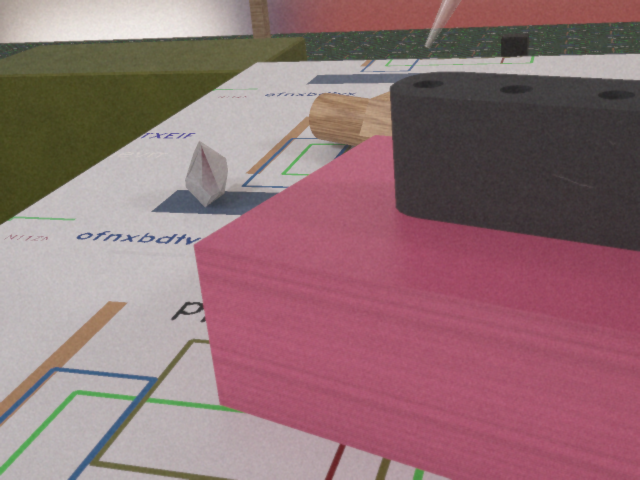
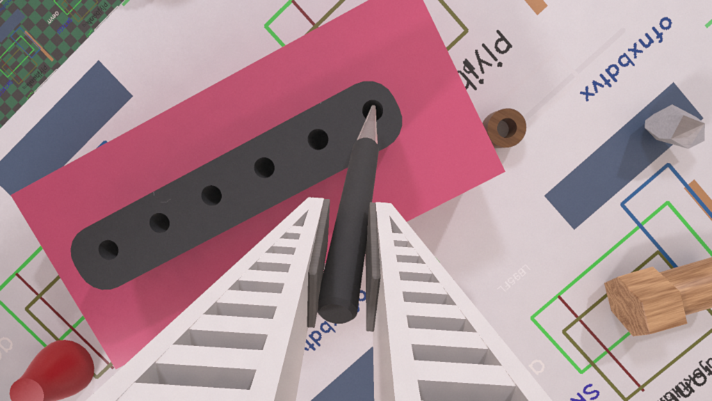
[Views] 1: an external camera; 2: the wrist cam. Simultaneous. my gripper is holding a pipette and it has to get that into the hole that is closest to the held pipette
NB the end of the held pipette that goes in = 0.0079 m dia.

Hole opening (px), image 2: (372, 110)

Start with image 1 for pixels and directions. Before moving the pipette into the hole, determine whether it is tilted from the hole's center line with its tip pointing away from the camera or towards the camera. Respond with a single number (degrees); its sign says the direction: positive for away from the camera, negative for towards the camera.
-17

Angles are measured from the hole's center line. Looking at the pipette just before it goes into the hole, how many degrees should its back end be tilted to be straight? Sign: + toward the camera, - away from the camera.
+17°
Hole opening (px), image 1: (428, 84)
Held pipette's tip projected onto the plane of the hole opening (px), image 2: (372, 110)
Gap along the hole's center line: 11 mm
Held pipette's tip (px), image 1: (427, 47)
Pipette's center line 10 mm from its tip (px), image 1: (443, 14)
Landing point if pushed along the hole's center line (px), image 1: (428, 84)

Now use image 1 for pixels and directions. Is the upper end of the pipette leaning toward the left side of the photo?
No
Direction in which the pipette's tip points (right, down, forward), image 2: [0.11, -0.63, 0.77]
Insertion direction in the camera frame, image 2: [0.01, -0.10, 1.00]
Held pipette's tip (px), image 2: (373, 107)
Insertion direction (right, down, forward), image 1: [0.08, 0.91, 0.41]
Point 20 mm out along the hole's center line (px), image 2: (374, 103)
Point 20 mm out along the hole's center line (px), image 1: (425, 13)

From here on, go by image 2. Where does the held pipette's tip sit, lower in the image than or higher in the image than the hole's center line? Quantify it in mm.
0 mm

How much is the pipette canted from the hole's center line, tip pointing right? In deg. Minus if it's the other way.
+6

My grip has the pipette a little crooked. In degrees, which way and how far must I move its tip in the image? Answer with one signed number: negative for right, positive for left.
6°
